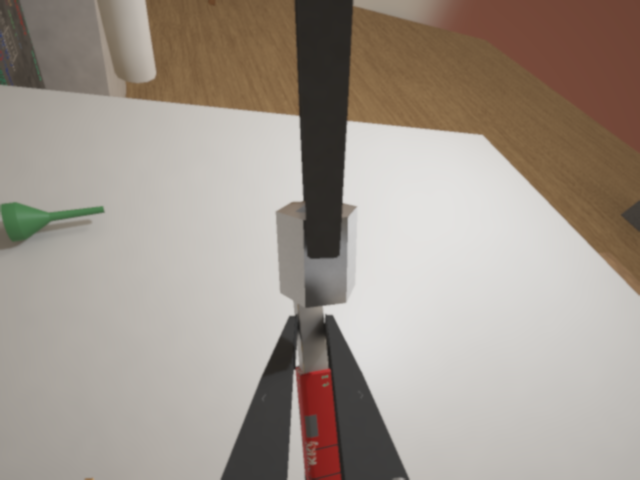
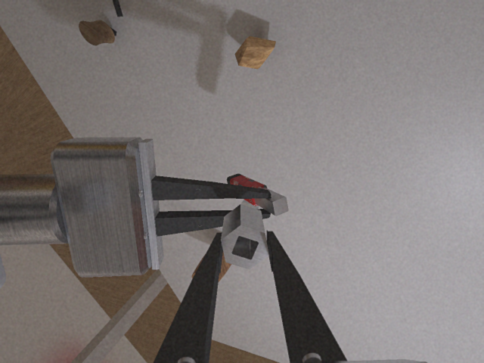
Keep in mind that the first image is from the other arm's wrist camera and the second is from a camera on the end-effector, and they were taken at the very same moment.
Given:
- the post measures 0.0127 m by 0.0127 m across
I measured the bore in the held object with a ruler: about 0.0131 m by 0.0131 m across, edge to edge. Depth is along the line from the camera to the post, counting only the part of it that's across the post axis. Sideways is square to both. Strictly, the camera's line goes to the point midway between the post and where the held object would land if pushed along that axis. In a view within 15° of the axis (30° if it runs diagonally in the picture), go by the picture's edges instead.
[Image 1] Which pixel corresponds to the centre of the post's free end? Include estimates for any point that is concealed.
(307, 297)

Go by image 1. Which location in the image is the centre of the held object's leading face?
(318, 289)

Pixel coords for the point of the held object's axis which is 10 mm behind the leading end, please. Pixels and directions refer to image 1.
(318, 266)

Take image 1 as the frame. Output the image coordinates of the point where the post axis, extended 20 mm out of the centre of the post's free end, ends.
(303, 257)

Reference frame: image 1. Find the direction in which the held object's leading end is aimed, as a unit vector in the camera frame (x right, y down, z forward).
[0.01, 0.94, 0.34]

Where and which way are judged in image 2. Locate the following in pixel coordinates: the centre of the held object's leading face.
(244, 223)

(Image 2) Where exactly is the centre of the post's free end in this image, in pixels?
(280, 206)

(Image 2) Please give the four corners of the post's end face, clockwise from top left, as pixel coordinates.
(272, 202), (286, 196), (288, 210), (275, 216)

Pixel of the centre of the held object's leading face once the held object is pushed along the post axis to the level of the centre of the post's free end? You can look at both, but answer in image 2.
(241, 220)

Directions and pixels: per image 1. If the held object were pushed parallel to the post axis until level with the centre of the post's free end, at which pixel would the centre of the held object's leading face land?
(319, 304)

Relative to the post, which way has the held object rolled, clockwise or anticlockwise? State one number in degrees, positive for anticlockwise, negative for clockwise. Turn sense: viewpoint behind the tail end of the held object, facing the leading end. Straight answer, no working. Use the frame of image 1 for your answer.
-33

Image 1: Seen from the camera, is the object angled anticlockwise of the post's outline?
No

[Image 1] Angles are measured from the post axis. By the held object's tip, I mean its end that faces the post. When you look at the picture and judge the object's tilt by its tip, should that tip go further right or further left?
The tip should go further right.

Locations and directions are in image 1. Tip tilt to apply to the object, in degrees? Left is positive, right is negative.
-4°

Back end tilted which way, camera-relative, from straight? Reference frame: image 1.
Toward the camera.

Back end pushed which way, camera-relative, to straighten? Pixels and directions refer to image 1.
Away from the camera.

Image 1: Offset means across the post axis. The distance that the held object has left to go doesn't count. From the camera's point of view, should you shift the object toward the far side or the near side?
The far side

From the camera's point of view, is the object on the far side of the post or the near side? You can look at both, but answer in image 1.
The near side
